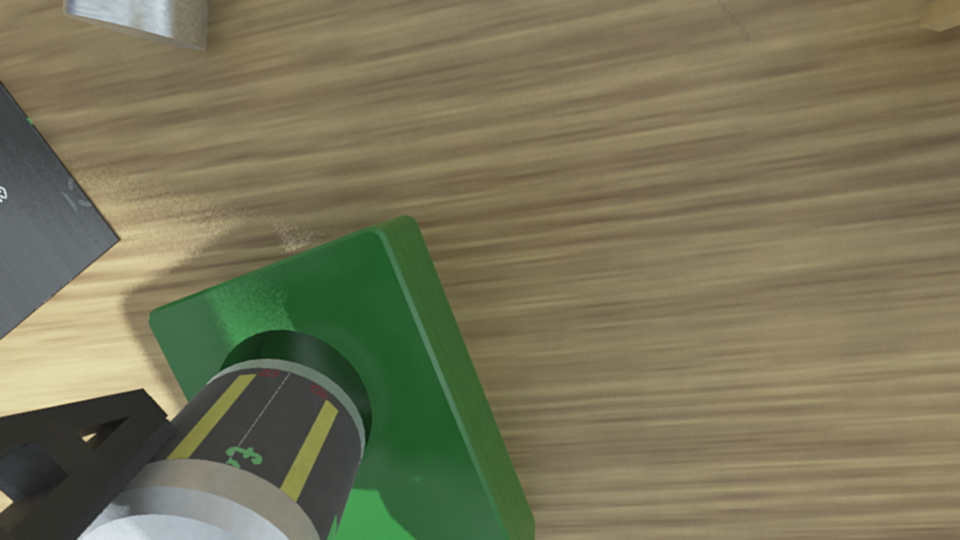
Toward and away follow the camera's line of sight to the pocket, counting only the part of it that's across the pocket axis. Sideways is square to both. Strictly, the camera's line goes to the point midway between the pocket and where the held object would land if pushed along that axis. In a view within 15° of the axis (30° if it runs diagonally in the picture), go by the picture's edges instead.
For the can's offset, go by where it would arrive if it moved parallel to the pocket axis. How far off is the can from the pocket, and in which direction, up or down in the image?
1.3 mm down
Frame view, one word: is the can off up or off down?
down
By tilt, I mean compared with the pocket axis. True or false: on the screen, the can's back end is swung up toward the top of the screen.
False
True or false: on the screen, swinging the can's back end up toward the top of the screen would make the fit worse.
False
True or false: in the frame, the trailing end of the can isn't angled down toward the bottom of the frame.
False
